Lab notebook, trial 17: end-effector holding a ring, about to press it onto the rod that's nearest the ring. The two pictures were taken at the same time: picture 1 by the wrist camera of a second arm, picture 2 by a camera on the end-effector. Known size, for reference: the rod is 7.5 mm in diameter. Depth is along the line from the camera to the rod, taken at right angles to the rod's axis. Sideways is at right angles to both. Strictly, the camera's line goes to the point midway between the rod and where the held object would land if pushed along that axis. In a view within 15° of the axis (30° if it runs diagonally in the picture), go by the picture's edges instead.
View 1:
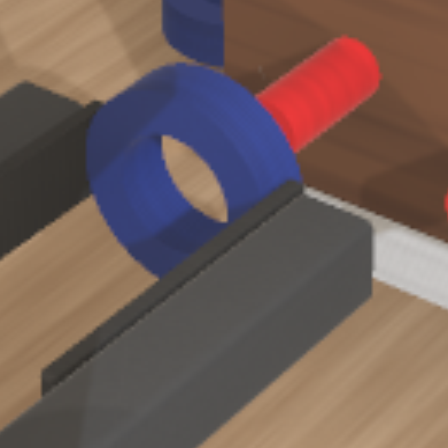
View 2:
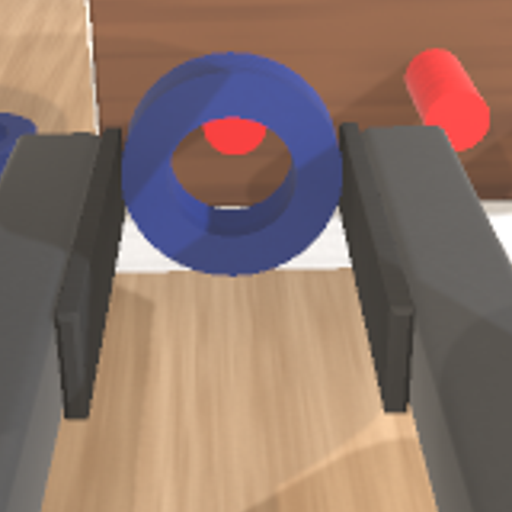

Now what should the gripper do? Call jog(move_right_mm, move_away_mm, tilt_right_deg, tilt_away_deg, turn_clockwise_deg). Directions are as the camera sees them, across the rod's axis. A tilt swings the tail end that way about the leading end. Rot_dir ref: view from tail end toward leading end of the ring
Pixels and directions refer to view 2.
jog(0.5, 0.1, 0, 0, 0)
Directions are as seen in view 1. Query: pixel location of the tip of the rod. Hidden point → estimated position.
[266, 131]
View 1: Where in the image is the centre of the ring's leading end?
[213, 164]
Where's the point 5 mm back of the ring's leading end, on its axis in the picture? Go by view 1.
[185, 186]
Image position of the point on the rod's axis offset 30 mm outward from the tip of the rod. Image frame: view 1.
[88, 263]
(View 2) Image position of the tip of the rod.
[235, 125]
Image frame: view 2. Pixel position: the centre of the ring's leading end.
[231, 153]
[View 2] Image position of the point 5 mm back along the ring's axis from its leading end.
[231, 171]
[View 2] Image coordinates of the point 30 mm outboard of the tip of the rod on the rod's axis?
[238, 242]
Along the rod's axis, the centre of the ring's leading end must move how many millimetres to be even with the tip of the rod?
8.7 mm
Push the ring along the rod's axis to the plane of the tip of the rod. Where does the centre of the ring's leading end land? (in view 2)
[230, 125]
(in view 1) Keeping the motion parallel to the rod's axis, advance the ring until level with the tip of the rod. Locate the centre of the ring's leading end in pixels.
[262, 129]
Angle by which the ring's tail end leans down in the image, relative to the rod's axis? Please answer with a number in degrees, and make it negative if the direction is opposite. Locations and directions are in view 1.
0.2
